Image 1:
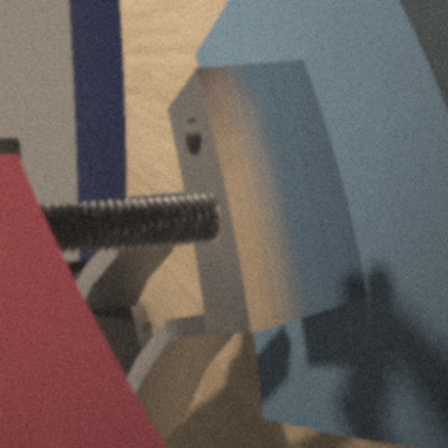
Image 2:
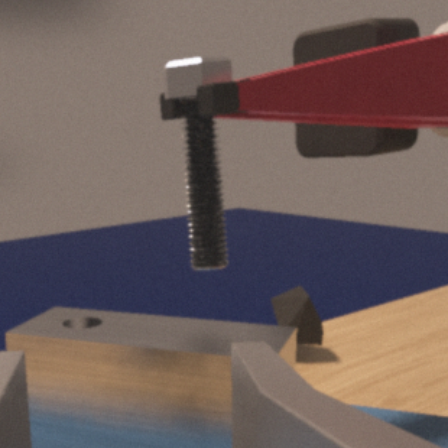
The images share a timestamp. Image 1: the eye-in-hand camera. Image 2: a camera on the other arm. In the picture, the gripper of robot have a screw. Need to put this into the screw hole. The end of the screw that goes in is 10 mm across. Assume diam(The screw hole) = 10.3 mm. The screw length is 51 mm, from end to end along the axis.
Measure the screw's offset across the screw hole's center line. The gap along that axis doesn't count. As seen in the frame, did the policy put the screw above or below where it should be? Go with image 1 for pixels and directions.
Below

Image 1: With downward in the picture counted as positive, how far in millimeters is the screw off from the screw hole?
+18.7 mm

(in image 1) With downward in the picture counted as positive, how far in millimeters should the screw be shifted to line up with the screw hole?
-18.7 mm

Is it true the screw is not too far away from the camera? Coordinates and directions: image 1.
Yes

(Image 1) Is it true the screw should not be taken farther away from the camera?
No

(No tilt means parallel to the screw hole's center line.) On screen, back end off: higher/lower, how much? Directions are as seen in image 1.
Higher, 4°

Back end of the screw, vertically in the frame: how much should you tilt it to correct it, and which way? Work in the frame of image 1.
4°, down
